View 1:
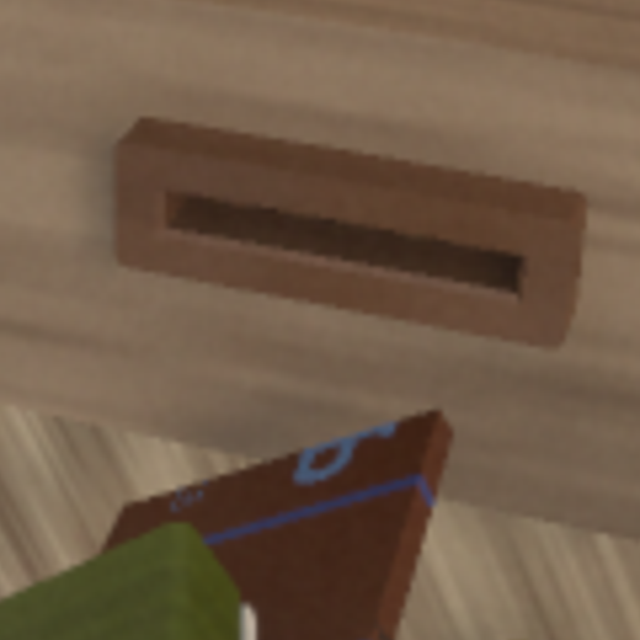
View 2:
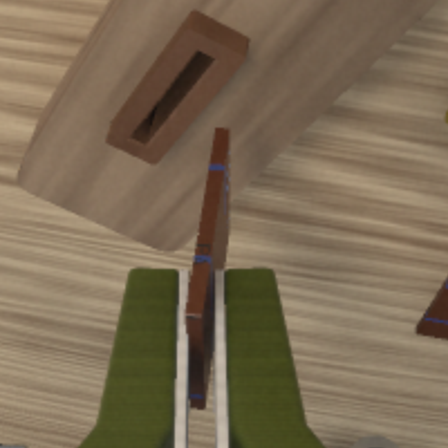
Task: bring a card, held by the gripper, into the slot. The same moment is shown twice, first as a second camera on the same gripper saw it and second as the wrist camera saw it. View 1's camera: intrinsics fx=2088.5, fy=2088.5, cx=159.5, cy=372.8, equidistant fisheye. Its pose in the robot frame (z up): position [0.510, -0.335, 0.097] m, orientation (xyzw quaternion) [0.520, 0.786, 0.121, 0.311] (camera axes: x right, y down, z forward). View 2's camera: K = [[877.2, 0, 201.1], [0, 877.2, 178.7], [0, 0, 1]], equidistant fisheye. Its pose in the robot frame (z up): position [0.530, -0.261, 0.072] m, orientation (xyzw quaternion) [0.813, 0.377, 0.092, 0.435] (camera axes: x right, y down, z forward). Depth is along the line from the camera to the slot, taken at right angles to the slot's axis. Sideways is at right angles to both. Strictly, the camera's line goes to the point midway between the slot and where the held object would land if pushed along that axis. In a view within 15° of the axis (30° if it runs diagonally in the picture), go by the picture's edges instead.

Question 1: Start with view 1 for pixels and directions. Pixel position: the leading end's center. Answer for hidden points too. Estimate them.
(283, 469)
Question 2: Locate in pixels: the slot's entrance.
(335, 244)
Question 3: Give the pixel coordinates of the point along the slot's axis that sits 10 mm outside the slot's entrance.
(288, 319)
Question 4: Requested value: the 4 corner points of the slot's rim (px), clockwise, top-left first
(162, 195), (518, 260), (514, 296), (162, 230)
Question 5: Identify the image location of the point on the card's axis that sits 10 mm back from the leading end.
(247, 562)
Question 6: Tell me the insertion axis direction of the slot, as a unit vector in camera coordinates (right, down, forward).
[0.36, -0.51, 0.78]
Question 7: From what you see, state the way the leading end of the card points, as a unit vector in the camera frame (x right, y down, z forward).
[0.27, -0.54, 0.80]
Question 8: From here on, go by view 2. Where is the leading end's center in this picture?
(222, 184)
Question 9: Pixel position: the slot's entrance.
(170, 103)
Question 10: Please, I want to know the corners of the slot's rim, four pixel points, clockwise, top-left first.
(198, 53), (214, 61), (145, 147), (130, 140)
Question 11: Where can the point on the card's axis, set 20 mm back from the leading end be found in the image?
(206, 291)
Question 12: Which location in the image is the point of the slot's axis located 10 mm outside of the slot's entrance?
(156, 151)
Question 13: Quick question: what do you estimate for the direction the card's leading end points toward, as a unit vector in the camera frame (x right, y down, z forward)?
[0.12, -0.73, 0.67]
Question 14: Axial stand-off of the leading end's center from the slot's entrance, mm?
10 mm
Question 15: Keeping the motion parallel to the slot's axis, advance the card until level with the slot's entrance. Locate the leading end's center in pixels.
(233, 134)
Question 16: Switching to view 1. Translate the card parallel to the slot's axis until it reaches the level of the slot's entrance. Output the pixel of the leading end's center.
(330, 387)
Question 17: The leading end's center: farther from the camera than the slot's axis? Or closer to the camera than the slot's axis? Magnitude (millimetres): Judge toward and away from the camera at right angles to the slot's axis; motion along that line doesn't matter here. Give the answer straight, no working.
10 mm farther
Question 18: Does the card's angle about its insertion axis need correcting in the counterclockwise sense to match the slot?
No.
